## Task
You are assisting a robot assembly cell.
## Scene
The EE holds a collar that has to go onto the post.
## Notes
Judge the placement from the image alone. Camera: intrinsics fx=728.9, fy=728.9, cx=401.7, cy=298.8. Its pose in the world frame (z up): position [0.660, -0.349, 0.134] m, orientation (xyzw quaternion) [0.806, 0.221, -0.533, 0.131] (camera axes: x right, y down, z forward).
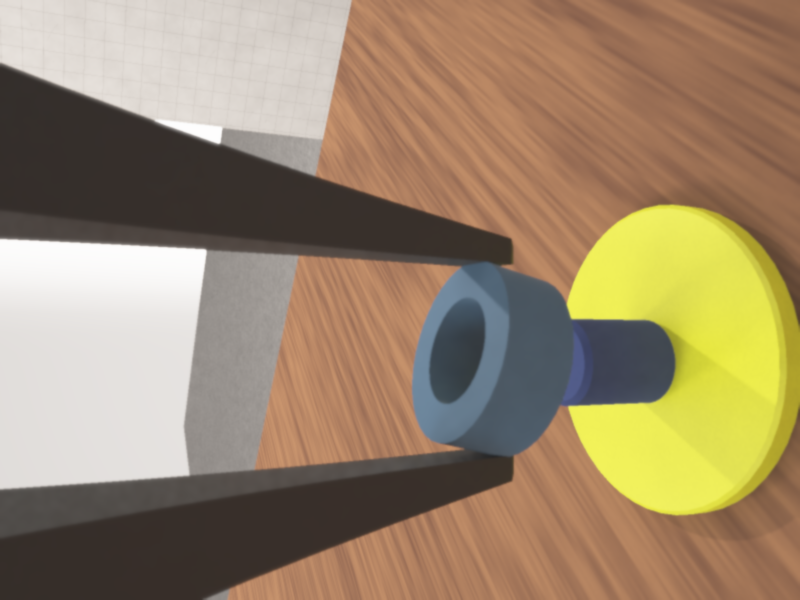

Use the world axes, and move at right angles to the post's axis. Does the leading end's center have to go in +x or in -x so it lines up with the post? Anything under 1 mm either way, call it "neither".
-x

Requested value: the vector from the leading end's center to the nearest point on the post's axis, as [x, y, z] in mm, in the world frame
[-14.2, -8.9, 0.0]

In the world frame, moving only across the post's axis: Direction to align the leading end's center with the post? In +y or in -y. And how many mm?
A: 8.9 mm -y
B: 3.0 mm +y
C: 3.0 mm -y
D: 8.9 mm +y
A

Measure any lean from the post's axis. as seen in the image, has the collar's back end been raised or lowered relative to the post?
it's been raised.

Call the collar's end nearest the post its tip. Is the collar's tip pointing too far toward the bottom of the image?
Yes

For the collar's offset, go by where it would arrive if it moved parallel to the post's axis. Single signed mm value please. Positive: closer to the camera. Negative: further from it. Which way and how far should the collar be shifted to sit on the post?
-16.8

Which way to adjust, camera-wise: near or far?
Far.

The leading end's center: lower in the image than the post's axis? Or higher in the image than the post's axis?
lower

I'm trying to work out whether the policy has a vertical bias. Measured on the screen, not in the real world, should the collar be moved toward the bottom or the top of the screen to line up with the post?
Top

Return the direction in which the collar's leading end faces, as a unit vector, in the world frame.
[0.12, -0.20, -0.97]

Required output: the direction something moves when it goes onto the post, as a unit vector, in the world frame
[0.00, 0.00, -1.00]

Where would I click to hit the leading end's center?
(516, 366)

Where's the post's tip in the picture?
(560, 362)

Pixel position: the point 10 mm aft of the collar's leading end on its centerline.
(474, 355)

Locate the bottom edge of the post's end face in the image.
(561, 401)

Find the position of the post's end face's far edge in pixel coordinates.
(538, 362)

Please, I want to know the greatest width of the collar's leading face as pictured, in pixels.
180

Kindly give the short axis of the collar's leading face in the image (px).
98

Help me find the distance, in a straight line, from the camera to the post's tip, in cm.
17.4 cm

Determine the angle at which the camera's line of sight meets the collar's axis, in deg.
58

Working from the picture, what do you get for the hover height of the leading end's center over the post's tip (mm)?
22.5

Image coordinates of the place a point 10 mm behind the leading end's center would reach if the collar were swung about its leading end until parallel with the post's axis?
(472, 367)

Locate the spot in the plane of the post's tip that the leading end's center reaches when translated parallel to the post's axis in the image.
(607, 365)

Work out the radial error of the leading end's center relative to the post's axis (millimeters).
16.8

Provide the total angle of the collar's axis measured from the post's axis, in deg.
14
